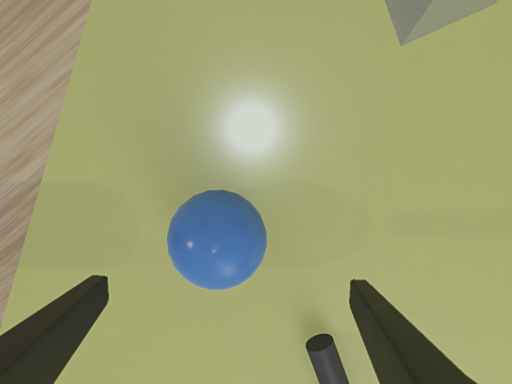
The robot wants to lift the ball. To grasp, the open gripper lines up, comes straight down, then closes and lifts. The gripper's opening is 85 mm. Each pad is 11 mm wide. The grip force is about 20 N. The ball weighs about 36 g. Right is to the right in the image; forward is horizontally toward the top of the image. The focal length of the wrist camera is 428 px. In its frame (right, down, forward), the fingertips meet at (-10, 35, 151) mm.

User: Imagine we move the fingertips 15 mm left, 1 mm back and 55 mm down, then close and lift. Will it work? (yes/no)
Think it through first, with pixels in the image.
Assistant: Open fingertips: (118, 241) and (295, 243)
Their height above the table: 29 mm
Way in: clear.
The fingers overlap it by 20 mm from their tips.
Width at the pads: 47 mm
Once gripped, the pads press on it about 10° from head-on.
Weight: about 36 g
Center of mass: (217, 239), 0 mm horizontally from the middle of where it's gripped
The pads can hold that.
Answer: yes

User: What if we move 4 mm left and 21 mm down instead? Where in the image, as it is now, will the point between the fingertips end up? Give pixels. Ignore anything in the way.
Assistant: (223, 267)

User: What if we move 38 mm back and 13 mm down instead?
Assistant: (232, 363)
